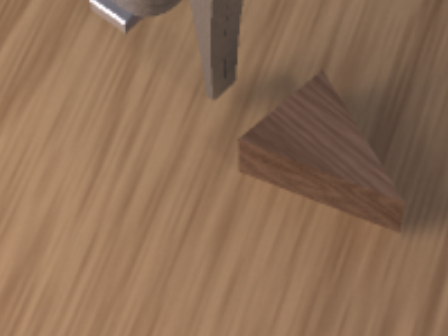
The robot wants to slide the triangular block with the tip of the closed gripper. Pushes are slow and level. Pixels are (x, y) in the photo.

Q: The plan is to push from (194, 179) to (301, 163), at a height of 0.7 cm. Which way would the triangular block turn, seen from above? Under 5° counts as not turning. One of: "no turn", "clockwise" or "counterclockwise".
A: clockwise
